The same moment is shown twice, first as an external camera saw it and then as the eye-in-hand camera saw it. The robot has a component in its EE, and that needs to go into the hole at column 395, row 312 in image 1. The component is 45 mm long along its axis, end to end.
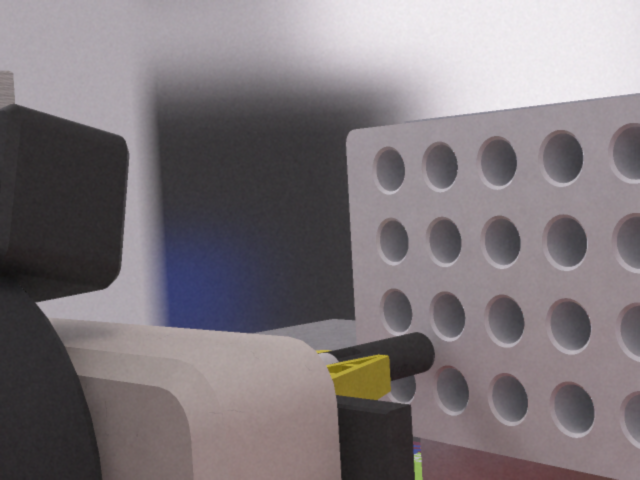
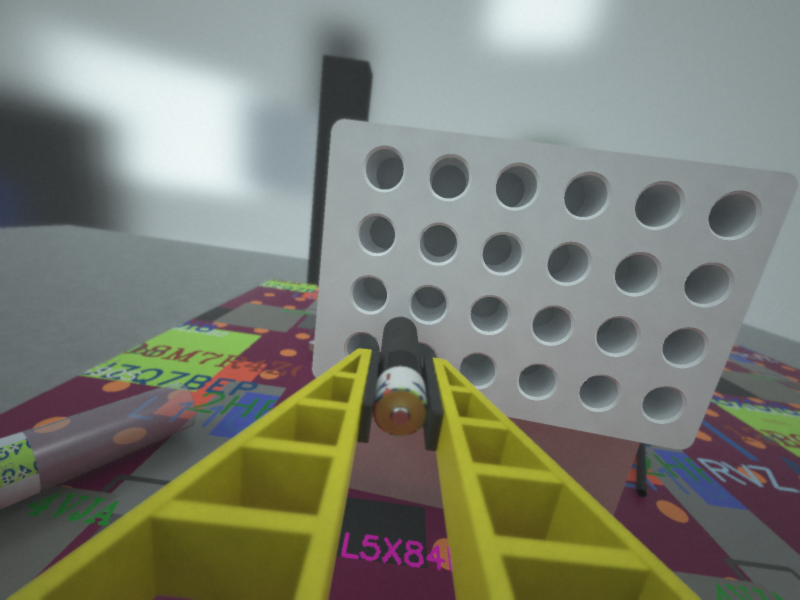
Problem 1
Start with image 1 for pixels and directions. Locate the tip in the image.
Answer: [419, 352]

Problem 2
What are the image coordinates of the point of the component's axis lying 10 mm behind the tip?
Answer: [394, 358]

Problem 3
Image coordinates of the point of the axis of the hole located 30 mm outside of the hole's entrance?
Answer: [307, 326]

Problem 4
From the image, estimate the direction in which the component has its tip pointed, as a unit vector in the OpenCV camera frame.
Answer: [0.68, -0.07, 0.73]

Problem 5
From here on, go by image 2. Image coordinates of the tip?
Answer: [400, 332]

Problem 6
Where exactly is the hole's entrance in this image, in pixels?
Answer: [369, 295]

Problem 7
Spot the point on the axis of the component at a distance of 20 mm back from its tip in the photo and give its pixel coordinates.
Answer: [400, 359]

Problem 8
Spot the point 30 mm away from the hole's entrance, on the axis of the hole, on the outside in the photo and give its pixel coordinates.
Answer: [341, 323]

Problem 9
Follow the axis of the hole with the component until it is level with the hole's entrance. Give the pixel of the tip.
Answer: [401, 328]

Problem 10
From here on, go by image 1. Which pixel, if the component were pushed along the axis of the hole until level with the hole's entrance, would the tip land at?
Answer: [428, 350]

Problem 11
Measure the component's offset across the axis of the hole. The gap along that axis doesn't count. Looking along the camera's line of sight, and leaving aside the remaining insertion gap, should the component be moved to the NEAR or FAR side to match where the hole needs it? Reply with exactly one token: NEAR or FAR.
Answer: FAR

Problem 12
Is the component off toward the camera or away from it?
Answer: toward

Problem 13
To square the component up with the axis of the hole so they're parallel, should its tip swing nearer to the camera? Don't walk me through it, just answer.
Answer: yes

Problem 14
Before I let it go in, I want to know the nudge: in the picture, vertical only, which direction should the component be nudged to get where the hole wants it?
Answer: Up

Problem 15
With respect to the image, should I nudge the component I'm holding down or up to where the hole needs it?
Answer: up

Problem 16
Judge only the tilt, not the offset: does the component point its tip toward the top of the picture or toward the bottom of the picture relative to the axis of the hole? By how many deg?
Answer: 2° up
